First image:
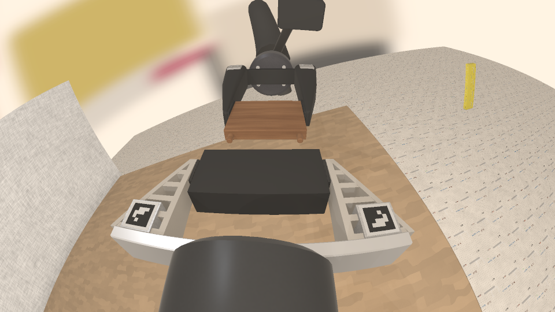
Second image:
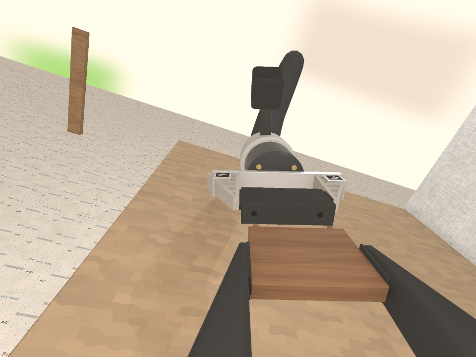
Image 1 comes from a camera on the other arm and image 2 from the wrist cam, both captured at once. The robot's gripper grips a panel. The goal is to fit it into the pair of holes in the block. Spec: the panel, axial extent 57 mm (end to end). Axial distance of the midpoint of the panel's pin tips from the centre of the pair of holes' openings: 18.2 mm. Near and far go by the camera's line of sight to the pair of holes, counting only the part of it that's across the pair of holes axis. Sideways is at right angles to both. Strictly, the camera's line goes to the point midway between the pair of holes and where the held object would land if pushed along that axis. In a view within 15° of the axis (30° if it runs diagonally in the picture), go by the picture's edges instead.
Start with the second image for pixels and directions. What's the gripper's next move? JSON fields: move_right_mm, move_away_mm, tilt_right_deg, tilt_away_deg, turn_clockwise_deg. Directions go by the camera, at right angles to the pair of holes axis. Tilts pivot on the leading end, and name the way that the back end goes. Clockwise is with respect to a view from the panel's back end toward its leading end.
{"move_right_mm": 0.0, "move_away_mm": 0.1, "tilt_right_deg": 0, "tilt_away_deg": 0, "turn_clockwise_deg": 0}
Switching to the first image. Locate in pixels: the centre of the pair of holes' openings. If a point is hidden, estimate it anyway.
(262, 158)
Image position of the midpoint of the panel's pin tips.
(264, 141)
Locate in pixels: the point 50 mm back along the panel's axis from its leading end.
(267, 108)
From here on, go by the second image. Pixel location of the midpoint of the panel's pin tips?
(292, 226)
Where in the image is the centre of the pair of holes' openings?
(287, 214)
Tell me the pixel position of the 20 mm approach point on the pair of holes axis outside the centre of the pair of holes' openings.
(292, 228)
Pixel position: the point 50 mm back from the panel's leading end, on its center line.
(314, 281)
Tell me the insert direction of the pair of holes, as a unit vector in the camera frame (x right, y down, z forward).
[0.00, -0.32, 0.95]
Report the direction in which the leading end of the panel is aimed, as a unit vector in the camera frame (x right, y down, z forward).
[0.00, -0.32, 0.95]
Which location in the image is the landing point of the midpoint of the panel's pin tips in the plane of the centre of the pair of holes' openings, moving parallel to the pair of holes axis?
(287, 214)
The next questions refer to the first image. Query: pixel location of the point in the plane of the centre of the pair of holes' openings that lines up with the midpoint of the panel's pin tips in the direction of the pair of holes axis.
(262, 158)
